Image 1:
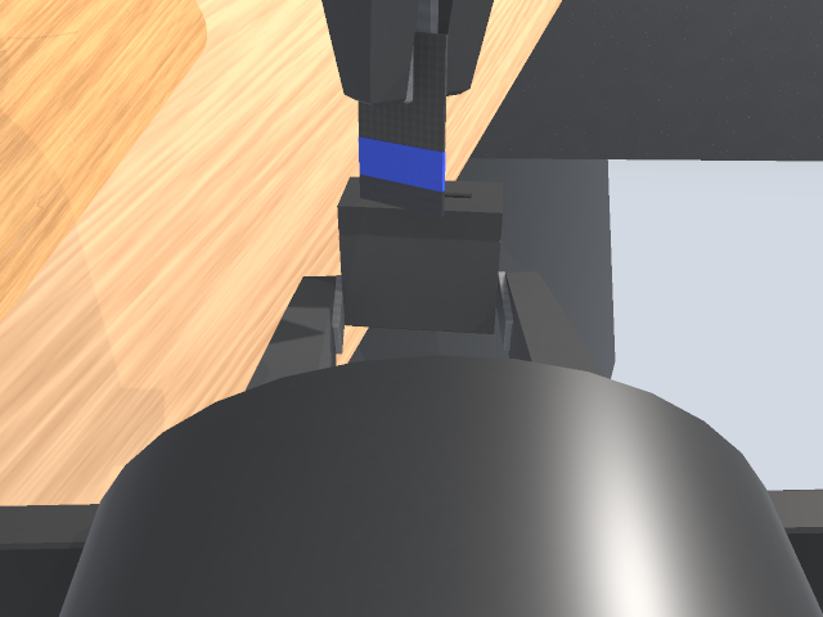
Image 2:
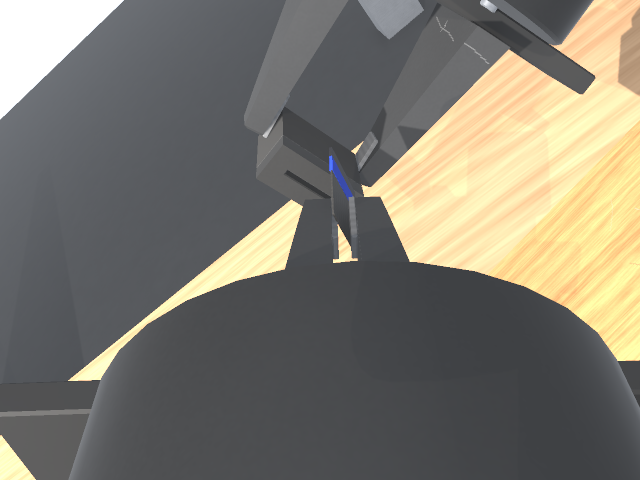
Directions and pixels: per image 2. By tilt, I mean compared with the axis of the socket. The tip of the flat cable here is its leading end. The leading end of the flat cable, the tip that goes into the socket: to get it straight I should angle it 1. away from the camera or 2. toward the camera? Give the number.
1

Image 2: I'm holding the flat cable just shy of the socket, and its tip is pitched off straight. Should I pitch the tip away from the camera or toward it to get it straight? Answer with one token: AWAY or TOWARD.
AWAY

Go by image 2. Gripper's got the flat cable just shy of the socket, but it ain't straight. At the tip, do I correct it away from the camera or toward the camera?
Away

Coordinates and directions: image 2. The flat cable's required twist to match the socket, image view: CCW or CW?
CCW

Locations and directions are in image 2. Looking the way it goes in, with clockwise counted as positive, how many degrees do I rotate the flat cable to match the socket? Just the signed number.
-28.0

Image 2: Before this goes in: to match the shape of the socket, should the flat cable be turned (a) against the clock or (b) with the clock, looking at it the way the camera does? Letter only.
a

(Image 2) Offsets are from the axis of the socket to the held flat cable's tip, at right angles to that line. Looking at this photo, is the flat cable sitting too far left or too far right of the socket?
It's sitting too far right.

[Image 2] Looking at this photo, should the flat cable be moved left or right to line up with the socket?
It should be moved left.

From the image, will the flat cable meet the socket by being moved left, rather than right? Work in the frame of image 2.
Yes

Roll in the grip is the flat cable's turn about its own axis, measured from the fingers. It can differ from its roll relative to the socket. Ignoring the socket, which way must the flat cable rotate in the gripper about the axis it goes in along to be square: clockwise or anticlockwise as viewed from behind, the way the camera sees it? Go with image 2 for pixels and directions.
clockwise

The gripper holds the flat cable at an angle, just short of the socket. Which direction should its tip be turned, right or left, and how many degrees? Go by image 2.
Left, 3.2 degrees

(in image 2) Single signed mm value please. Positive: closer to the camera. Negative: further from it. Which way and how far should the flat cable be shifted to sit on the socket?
-5

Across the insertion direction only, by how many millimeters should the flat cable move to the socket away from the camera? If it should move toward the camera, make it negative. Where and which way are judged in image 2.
+5 mm
